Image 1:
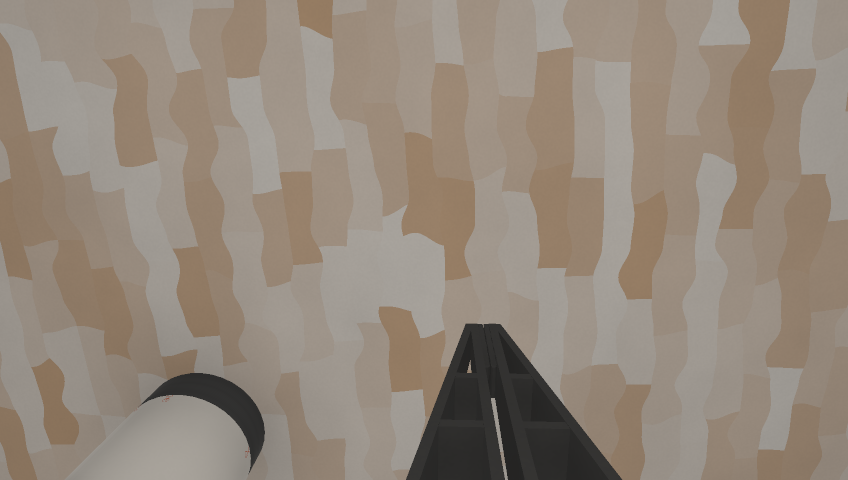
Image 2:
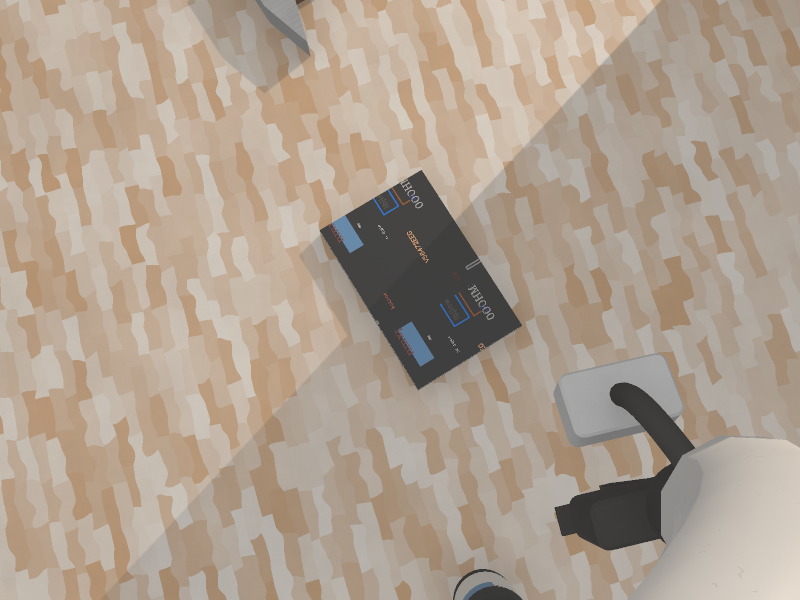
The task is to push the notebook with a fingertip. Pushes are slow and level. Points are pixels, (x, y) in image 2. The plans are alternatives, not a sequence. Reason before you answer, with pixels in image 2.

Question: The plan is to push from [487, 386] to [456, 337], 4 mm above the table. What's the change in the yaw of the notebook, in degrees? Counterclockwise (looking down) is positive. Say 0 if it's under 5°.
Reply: Center of mass: [419, 278]
The line of the push goes through the center of mass.
That leaves almost no lever to turn it.
Answer: 0

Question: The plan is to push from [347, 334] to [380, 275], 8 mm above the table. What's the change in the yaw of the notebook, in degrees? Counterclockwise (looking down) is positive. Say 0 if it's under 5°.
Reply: Center of mass: [419, 278]
Looking along the push, its line passes 29 mm left of the center of mass.
Pushing on the left turns it clockwise.
Answer: -17

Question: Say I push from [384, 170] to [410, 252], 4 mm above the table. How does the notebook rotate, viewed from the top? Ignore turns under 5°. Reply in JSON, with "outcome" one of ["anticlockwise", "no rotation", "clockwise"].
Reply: Center of mass: [419, 278]
The line of the push goes through the center of mass.
That leaves almost no lever to turn it.
Answer: {"outcome": "no rotation"}

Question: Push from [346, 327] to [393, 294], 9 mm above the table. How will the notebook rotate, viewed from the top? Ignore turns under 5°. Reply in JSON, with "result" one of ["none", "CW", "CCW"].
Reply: Center of mass: [419, 278]
Looking along the push, its line passes 1 mm left of the center of mass.
That leaves almost no lever to turn it.
Answer: {"result": "none"}

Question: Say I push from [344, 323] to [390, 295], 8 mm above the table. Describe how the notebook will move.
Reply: Center of mass: [419, 278]
The line of the push goes through the center of mass.
That leaves almost no lever to turn it.
Answer: It slides along with almost no turn.

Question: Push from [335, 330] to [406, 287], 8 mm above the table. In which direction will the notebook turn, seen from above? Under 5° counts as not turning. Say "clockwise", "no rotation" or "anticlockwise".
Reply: Center of mass: [419, 278]
Looking along the push, its line passes 1 mm right of the center of mass.
That leaves almost no lever to turn it.
Answer: no rotation
